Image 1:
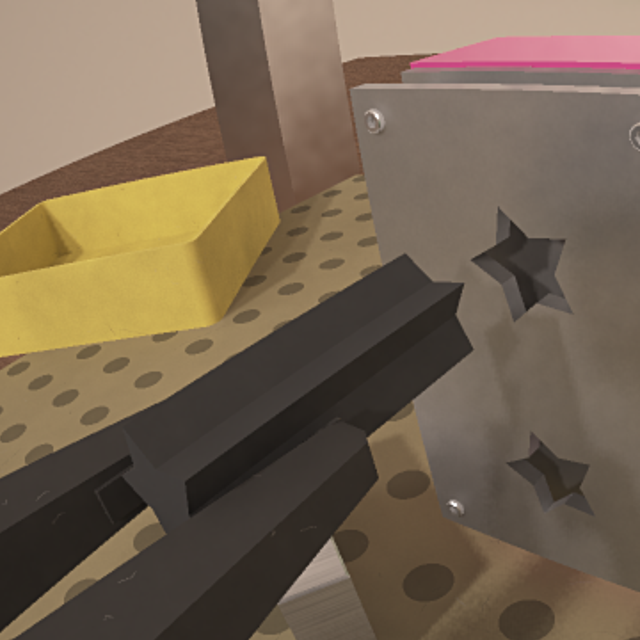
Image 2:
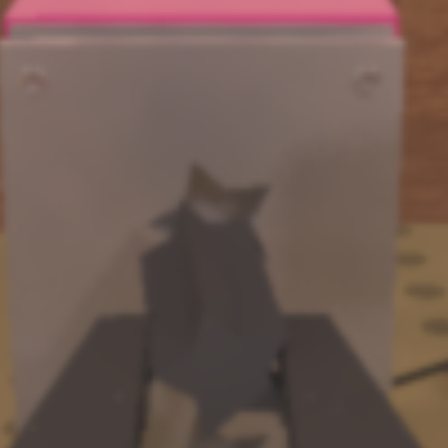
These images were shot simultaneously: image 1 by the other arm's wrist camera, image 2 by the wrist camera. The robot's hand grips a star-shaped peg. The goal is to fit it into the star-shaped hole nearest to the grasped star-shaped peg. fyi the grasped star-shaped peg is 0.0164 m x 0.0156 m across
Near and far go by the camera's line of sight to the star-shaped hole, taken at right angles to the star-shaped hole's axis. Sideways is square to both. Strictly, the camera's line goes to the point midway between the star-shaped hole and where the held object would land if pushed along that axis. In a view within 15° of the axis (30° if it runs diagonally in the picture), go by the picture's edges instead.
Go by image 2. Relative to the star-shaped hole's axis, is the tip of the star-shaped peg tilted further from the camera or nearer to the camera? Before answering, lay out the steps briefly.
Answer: Tip at (199, 253)
30 mm back along its center line: (215, 324)
If it were straight, that would be at (197, 334)
The difference has a component of 9.7 px nearer to the camera
At about 7.38 px/mm, that's 9.7 / 7.38 = 1.3 mm
Its back end leans asin(1.3 / 30) = 2° that way, so its tip points further from the camera
=> further

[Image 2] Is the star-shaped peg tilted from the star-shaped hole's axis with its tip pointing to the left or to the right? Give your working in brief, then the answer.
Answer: Tip at (199, 253)
30 mm back along its center line: (215, 324)
If it were straight, that would be at (197, 334)
The difference has a component of 17.7 px to the right
At about 7.98 px/mm, that's 17.7 / 7.98 = 2.2 mm
Its back end leans asin(2.2 / 30) = 4° that way, so its tip points to the left
=> left

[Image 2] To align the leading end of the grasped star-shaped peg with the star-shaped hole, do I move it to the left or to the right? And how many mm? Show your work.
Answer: Tip at (199, 253), star-shaped hole at (214, 224)
Gap along the axis ≈ 19.7 mm
Pushed straight in, it lands at (200, 210)
Its miss has a component of 14.3 px to the left
Scale that way ≈ 6.44 px/mm
Offset = 14.3 / 6.44 = 2.2 mm
=> right, 2.2 mm

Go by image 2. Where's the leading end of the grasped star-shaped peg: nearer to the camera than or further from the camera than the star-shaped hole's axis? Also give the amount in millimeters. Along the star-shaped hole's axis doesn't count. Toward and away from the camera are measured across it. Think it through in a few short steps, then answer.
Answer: Image 2: tip at (199, 253), star-shaped hole at (214, 224)
Image 1: tip at (428, 309), star-shaped hole at (522, 269)
Let g be the gap along the axis, d the offset away from image 2's camera, and s the offset to the right in image 2
s ≈ -2.2 mm
In image 2 it looks 4.2 mm out along the axis: 0.32 g + 0.95 d + 0.01 s = 4.2
In image 1 it looks 14.1 mm out along the axis: 0.7 g + 0.43 d - 0.58 s = 14.1
Solving: g = 19.7 mm, d = -2.2 mm
=> nearer, 2.2 mm
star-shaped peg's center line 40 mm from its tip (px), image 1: (213, 463)
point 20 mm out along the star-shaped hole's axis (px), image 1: (442, 327)
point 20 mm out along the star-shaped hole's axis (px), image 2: (214, 268)
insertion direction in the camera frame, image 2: [-0.06, -0.37, 0.93]
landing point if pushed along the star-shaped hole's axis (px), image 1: (510, 254)
